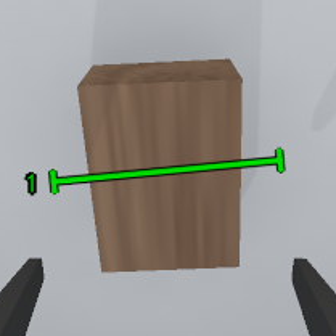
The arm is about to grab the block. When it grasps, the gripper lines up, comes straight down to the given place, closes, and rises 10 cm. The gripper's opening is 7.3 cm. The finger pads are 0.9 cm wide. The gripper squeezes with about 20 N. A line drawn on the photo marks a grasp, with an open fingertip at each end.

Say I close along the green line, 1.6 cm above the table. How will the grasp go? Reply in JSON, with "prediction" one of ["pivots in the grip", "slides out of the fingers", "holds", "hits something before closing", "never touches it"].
{"prediction": "holds"}
